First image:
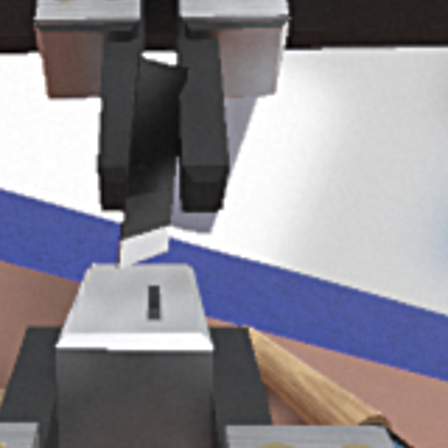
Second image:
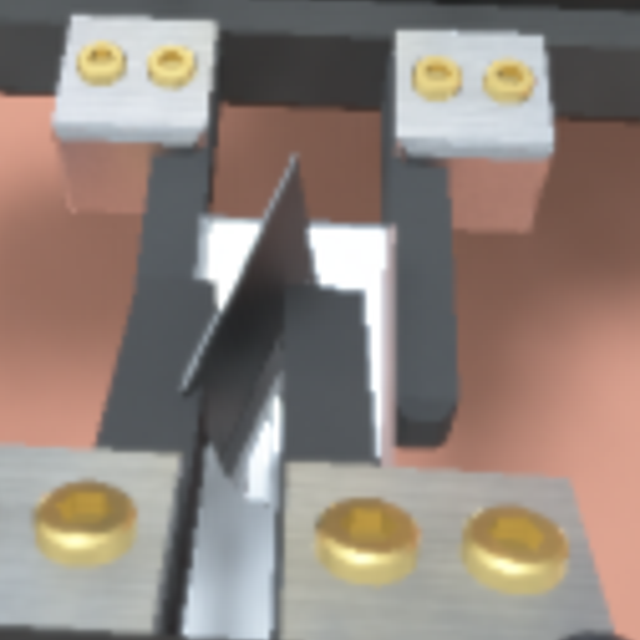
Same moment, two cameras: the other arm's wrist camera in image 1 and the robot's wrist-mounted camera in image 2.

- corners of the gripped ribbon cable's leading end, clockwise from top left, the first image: (117, 268), (164, 249), (166, 250), (120, 268)
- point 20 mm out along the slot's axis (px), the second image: (263, 317)
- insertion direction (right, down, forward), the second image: [0.02, 0.43, 0.90]
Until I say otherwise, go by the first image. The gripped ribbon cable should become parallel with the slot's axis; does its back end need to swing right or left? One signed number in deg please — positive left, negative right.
+6
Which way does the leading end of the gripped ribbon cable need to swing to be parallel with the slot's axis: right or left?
right
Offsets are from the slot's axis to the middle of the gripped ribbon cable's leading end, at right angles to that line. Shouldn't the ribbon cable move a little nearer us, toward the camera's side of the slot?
Yes
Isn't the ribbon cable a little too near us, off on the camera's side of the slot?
No
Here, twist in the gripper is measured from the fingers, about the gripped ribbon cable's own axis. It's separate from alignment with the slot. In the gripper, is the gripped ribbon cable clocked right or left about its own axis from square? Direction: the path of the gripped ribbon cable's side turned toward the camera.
left
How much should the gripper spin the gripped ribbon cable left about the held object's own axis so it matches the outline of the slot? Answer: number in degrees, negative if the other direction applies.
-21
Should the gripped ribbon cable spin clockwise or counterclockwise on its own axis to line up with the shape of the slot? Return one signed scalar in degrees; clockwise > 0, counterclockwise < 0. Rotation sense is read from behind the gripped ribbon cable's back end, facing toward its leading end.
-21
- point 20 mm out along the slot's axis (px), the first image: (154, 165)
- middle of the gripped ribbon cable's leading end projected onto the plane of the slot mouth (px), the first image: (143, 297)
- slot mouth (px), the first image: (154, 300)
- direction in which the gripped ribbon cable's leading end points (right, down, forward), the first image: [-0.10, 0.97, 0.23]
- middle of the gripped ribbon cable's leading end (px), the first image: (143, 258)
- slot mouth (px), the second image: (262, 391)
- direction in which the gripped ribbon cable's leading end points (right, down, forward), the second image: [0.14, 0.44, 0.89]
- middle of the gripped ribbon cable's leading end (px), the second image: (279, 391)
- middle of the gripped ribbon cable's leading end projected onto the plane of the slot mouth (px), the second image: (278, 410)
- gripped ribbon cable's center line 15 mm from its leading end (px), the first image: (154, 158)
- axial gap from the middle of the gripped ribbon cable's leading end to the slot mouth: 0.60 cm
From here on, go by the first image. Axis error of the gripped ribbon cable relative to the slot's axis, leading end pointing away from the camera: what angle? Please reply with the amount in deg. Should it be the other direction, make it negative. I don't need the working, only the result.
0
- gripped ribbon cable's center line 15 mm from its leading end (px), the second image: (261, 333)
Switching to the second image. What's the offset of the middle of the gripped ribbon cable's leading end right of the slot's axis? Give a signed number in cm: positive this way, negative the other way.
+0.16
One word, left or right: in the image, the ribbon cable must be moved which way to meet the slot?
left
